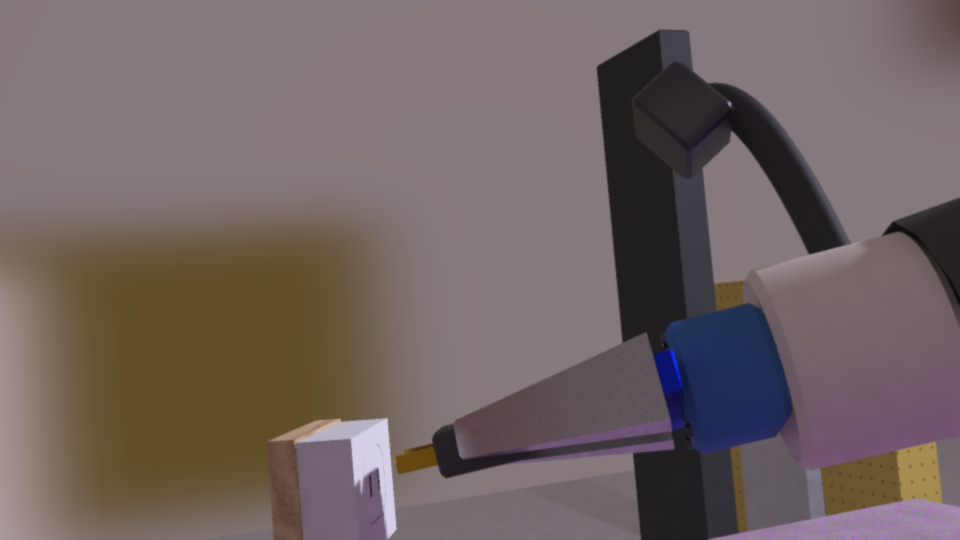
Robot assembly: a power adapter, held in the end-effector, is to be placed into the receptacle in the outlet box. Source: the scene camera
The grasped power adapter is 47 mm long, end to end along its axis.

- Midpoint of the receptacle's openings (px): (374, 482)
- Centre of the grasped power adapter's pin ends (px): (400, 462)
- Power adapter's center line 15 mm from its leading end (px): (440, 452)
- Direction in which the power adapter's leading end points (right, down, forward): [-0.96, 0.26, 0.13]
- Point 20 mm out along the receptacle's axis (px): (430, 479)
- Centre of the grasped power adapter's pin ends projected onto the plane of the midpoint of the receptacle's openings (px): (375, 464)
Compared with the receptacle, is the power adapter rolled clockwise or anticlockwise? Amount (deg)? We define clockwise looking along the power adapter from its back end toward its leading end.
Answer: 0.5° anticlockwise
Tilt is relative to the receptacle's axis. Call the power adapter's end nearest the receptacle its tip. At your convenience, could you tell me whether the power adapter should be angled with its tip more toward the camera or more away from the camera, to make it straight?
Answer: Toward
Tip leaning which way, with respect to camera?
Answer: Away from the camera.
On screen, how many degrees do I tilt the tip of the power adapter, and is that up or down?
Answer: 9.3°, up
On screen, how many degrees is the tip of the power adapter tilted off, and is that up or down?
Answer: 9.3°, down
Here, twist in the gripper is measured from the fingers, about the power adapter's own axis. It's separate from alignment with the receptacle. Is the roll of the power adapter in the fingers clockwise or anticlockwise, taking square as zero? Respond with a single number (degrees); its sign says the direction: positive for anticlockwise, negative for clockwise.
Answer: 15.6
